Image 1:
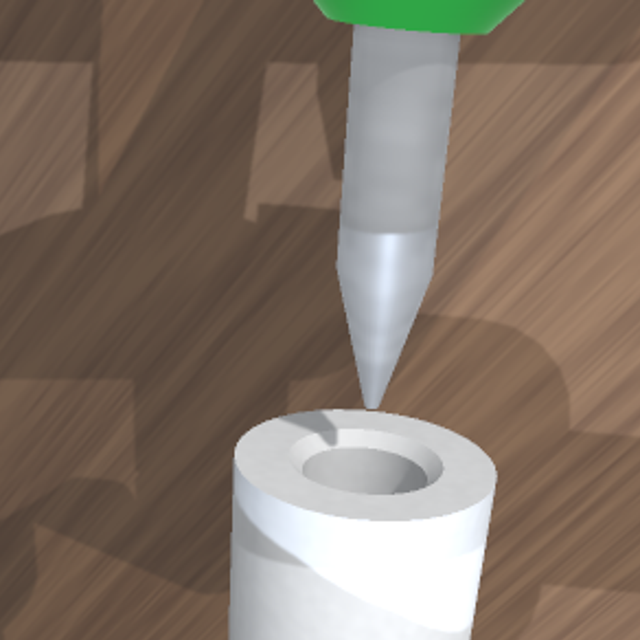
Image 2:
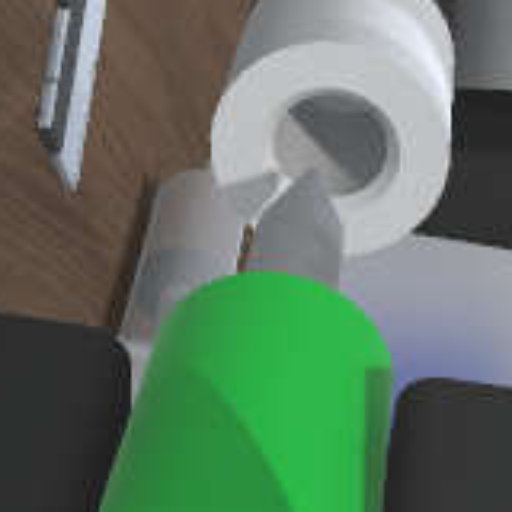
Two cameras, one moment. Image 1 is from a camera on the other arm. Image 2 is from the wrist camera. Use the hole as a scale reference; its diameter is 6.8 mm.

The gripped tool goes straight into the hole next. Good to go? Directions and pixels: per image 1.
Yes. It's lined up and straight, so push it straight in.
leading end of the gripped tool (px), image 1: (371, 406)
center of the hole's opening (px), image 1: (366, 459)
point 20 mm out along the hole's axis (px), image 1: (406, 45)
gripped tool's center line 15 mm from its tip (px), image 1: (400, 98)
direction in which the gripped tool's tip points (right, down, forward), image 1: [-0.08, 0.85, 0.51]
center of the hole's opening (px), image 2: (329, 152)
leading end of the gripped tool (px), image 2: (312, 173)
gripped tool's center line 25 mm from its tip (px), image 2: (257, 441)
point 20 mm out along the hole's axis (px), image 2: (293, 342)
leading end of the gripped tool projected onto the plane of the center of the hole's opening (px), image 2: (317, 151)
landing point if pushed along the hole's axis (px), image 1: (366, 454)
